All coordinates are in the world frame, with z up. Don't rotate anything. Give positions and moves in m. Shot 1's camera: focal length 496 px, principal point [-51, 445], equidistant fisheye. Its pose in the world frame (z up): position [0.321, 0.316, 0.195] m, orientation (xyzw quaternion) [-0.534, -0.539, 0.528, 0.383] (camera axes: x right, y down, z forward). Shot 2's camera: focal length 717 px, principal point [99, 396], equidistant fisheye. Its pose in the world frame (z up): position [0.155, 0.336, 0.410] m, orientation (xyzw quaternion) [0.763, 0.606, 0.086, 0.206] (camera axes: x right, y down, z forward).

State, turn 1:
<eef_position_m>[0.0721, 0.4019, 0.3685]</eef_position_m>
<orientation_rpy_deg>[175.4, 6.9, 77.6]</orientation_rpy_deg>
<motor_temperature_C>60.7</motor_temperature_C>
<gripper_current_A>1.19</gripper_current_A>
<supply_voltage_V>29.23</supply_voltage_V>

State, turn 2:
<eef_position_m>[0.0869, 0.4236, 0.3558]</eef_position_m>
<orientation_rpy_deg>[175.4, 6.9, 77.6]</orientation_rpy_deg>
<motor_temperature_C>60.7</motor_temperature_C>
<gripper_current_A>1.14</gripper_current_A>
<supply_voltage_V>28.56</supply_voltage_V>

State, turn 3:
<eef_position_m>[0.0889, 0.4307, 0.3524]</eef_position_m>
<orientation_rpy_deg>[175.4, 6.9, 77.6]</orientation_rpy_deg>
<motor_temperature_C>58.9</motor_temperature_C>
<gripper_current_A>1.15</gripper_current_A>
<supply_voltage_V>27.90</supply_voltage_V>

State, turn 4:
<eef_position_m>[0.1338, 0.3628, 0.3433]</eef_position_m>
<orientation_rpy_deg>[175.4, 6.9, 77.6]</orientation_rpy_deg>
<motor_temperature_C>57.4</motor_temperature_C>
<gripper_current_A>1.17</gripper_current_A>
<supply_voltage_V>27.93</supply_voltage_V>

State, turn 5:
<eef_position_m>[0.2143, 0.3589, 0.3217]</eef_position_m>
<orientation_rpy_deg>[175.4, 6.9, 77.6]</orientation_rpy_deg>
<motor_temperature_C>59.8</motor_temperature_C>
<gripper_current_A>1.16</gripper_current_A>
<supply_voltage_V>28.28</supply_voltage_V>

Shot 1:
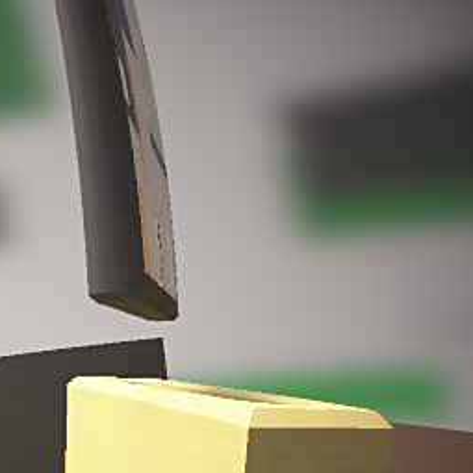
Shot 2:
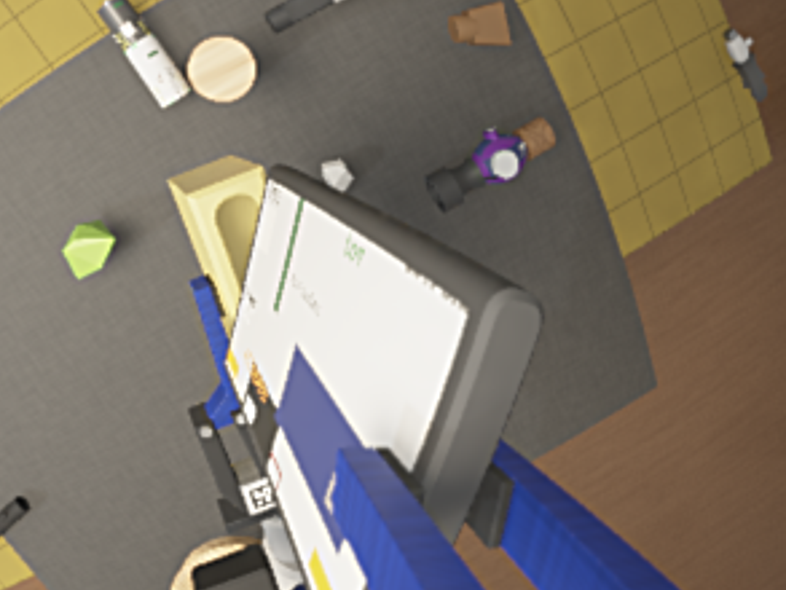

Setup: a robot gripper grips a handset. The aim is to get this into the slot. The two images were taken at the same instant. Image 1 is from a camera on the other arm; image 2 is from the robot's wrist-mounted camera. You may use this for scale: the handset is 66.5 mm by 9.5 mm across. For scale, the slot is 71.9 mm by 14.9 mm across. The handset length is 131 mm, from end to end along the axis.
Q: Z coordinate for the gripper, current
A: 0.3217
